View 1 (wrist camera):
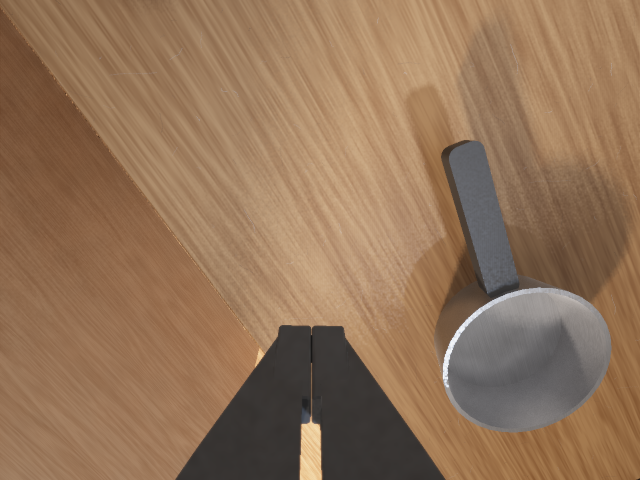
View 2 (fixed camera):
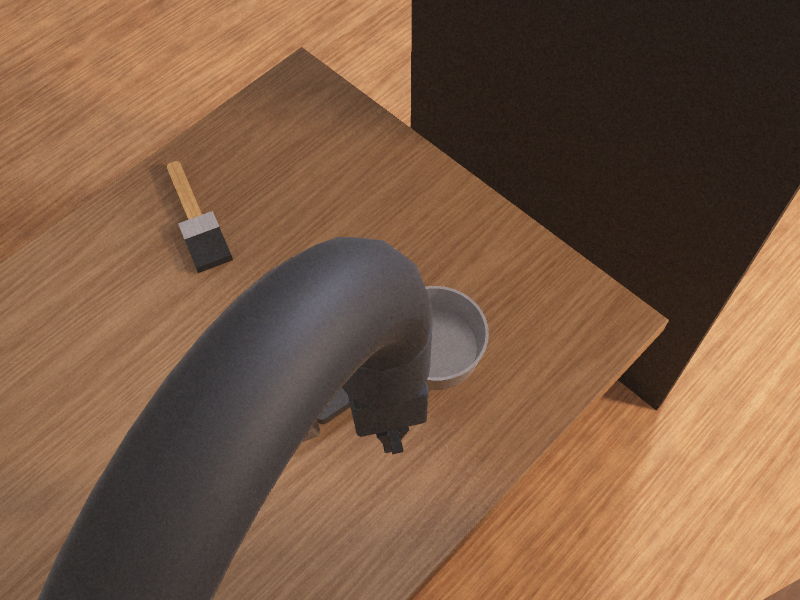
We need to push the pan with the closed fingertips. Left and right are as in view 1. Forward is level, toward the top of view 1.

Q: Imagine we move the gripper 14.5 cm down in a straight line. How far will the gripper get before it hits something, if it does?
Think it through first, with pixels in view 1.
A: Path of the gripper's tip: (311, 336) to (311, 227)
Height above the table: 15.1 cm to 0.6 cm
Nothing is in the way.
Answer: All the way
